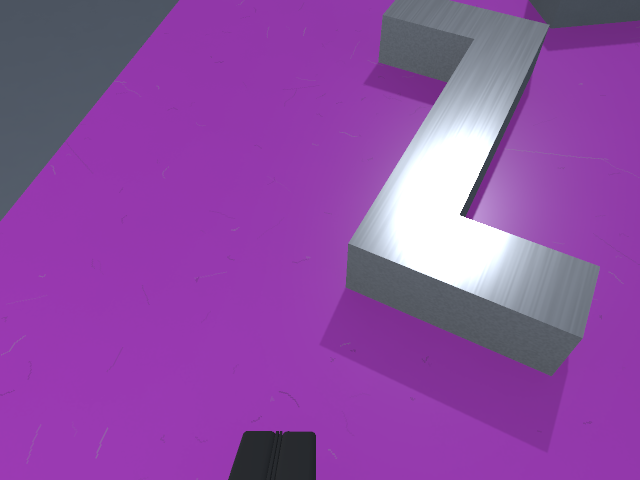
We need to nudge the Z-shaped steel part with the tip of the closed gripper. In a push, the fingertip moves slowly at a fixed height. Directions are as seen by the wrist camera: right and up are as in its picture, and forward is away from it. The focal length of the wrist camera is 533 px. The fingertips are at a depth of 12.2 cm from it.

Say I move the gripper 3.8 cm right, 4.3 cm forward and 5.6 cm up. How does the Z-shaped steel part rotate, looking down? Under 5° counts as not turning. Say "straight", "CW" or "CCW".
straight
